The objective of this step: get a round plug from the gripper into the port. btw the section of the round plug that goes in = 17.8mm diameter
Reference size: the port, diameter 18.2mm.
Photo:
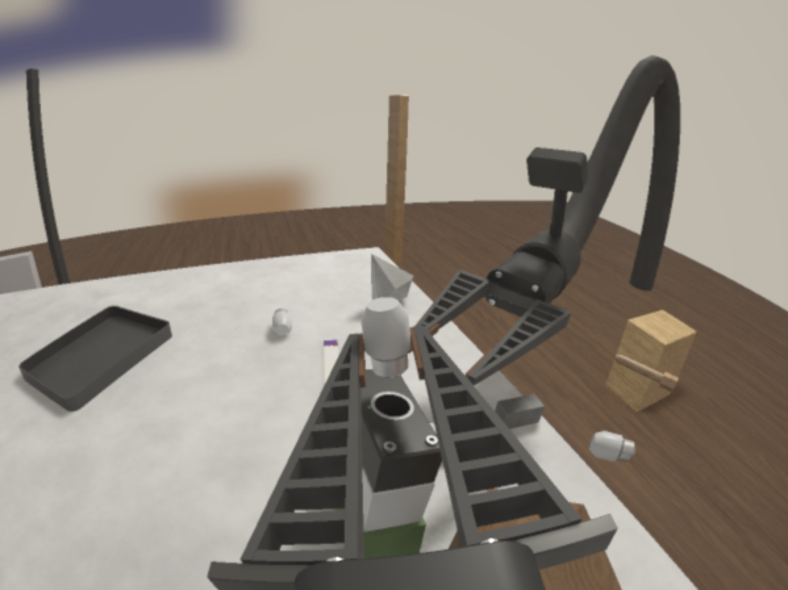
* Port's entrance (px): (392, 405)
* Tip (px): (391, 371)
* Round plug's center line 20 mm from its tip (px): (386, 336)
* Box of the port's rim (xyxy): [374, 394, 410, 417]
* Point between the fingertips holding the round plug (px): (386, 335)
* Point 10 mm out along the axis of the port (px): (395, 389)
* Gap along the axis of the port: 15.6 mm
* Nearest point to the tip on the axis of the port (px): (397, 380)
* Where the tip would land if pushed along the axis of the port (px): (386, 395)
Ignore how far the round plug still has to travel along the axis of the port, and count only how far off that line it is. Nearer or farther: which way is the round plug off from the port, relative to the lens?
Farther
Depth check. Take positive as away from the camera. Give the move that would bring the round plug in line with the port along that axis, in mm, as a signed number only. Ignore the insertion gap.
-6.7
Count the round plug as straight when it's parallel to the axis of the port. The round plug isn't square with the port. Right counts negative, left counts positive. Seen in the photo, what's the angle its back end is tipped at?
15°
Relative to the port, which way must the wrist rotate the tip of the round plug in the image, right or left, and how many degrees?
Left, 15 degrees
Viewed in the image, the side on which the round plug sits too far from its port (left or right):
Left
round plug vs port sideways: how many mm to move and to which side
4.0 mm, right
